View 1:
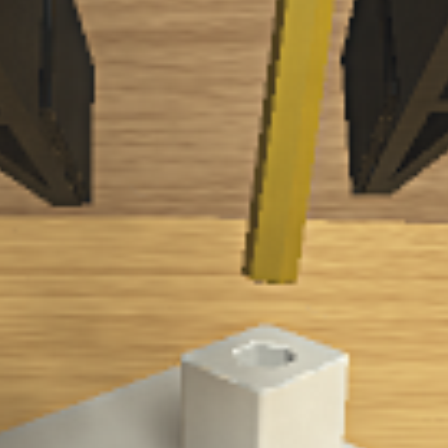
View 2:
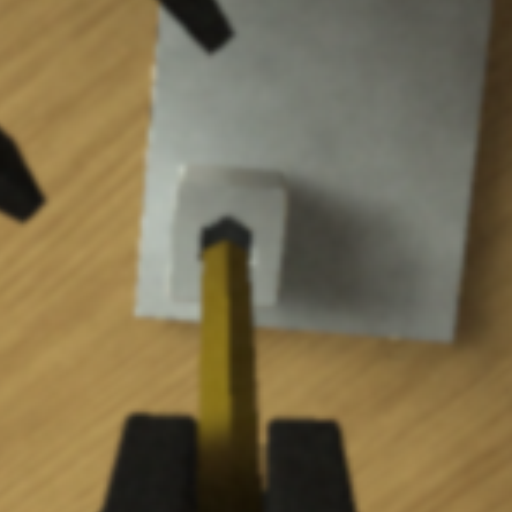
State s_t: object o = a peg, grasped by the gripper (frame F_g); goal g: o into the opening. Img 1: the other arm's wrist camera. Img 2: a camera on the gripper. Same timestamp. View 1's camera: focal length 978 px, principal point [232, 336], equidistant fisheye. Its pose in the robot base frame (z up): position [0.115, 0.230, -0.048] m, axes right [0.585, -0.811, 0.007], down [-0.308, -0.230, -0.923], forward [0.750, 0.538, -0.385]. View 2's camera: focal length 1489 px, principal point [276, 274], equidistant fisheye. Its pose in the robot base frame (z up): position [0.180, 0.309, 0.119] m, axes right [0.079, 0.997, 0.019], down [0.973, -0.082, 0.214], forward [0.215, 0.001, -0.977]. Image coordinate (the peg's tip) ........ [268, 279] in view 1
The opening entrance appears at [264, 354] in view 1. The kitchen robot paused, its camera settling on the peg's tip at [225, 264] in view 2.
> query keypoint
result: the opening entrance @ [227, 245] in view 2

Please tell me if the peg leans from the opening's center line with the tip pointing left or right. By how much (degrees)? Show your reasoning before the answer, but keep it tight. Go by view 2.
Tip at [225, 264]
50 mm back along its center line: [228, 436]
If it were straight, that would be at [219, 354]
The difference has a component of 8.1 px right
At about 8.72 px/mm, that's 8.1 / 8.72 = 0.9 mm
Its tail end leans asin(0.9 / 50) = 1° that way, so its tip points left
Answer: 1° left
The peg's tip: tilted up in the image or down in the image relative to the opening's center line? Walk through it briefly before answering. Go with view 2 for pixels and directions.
Tip at [225, 264]
50 mm back along its center line: [228, 436]
If it were straight, that would be at [219, 354]
The difference has a component of 84.3 px down in the image
At about 8.28 px/mm, that's 84.3 / 8.28 = 10.2 mm
Its tail end leans asin(10.2 / 50) = 12° that way, so its tip points up in the image
Answer: up
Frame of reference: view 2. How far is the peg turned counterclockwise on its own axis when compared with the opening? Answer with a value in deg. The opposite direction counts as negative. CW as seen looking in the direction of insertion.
3
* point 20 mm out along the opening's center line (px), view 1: [267, 222]
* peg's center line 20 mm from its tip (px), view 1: [287, 139]
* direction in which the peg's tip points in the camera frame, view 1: [-0.12, 0.97, 0.22]
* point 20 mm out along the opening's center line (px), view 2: [225, 273]
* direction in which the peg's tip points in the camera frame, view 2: [-0.04, -0.41, 0.91]
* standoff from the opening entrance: 11.5 mm
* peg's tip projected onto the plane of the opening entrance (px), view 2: [226, 248]
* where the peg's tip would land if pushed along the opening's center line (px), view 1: [267, 353]
